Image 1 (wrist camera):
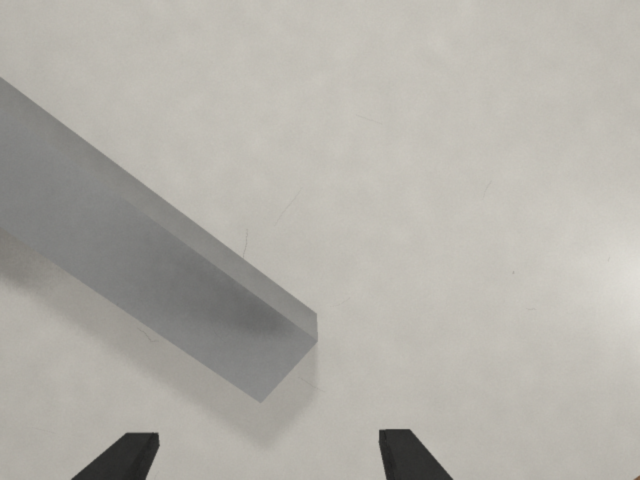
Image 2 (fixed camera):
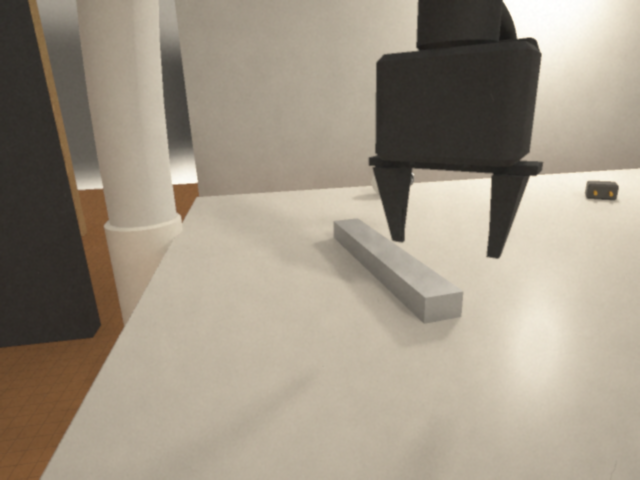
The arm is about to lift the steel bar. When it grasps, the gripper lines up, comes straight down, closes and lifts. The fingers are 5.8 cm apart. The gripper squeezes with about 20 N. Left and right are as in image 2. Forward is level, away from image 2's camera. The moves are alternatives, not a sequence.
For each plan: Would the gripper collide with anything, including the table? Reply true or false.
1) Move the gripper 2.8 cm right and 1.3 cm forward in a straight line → false
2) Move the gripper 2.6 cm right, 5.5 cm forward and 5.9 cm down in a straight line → true
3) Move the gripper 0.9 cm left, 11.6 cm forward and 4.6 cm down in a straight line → true
